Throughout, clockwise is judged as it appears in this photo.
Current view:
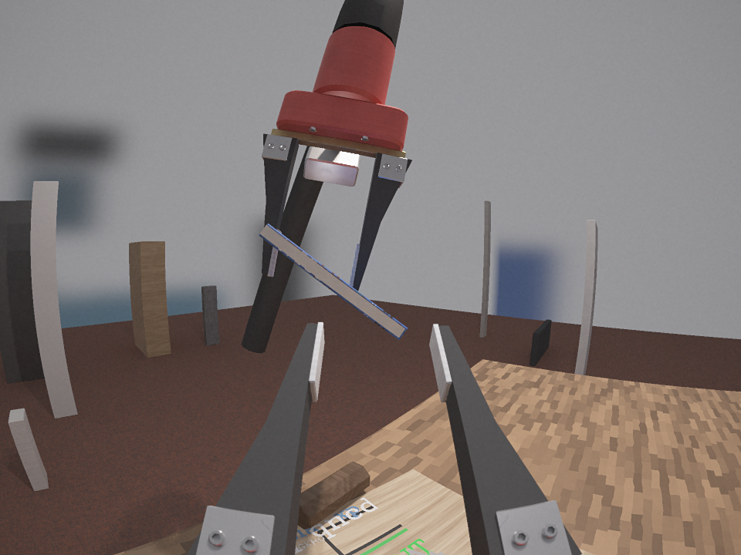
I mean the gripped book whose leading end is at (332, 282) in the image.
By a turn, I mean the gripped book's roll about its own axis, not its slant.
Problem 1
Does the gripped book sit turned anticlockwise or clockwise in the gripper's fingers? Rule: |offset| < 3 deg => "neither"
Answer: clockwise
